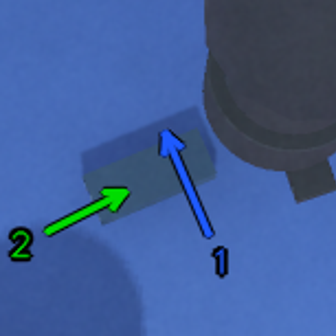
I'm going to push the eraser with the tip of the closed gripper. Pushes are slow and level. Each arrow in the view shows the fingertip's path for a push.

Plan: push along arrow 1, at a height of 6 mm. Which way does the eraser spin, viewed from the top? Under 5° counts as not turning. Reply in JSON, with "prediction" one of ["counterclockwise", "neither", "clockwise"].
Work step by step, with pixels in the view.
The push goes from [208, 234] to [165, 134].
In the view, it goes mostly up.
The center of mass is at [149, 177].
The push's line passes right of the center of mass.
Pushing up, right of the center of mass, turns it counterclockwise.
Answer: {"prediction": "counterclockwise"}
